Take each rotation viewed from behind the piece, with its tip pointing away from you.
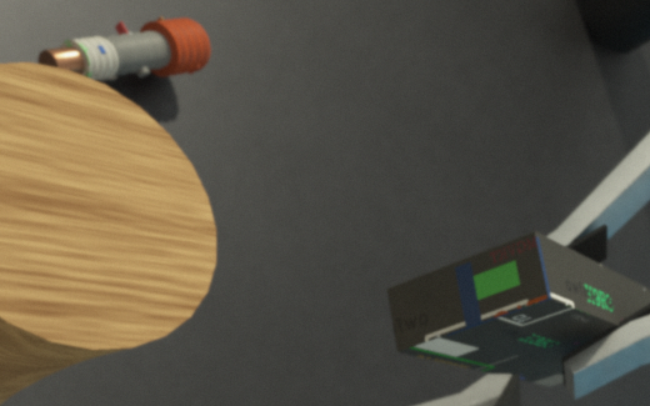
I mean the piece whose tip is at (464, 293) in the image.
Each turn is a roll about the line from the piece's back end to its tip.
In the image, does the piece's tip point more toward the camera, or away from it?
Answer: Toward

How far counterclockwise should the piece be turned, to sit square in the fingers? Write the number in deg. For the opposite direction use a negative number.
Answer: -26
